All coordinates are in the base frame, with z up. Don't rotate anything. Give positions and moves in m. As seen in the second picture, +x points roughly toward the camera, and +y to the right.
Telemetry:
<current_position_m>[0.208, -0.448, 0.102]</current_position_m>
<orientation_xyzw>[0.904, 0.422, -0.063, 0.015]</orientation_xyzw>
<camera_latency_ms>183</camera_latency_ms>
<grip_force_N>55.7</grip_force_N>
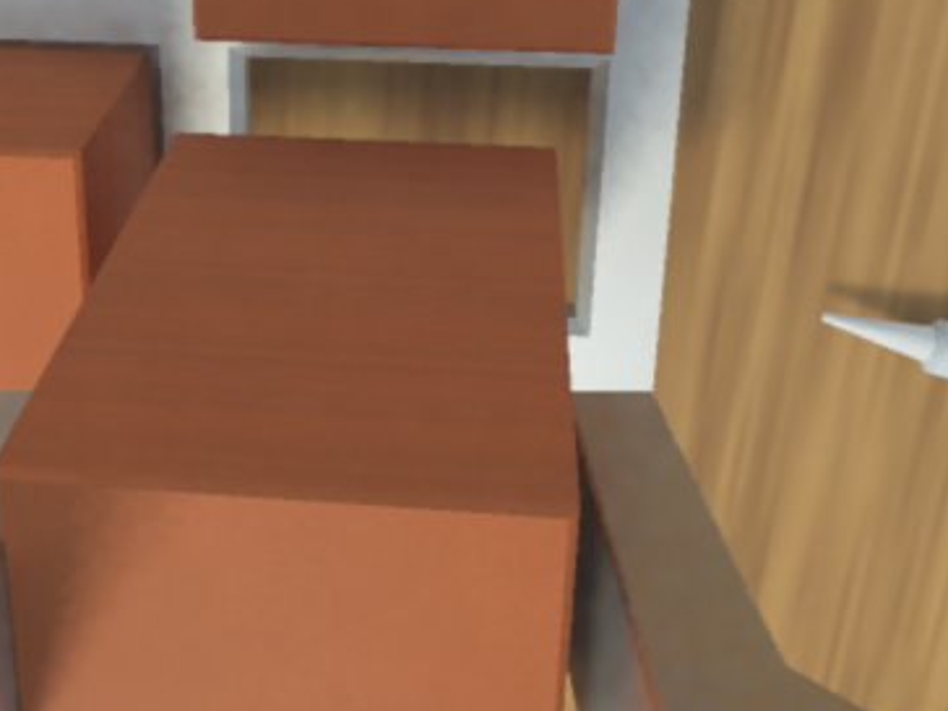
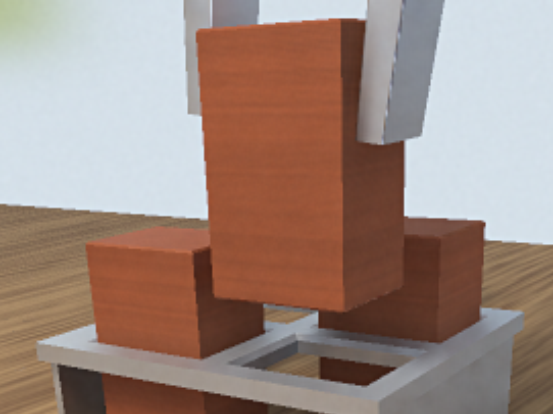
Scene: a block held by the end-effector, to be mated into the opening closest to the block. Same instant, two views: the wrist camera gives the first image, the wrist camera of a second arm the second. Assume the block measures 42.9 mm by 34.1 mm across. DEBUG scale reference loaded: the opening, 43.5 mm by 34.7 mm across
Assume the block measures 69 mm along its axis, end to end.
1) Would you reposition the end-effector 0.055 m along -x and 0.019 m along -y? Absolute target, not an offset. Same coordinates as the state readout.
[0.153, -0.467, 0.102]
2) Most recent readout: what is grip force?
55.7 N
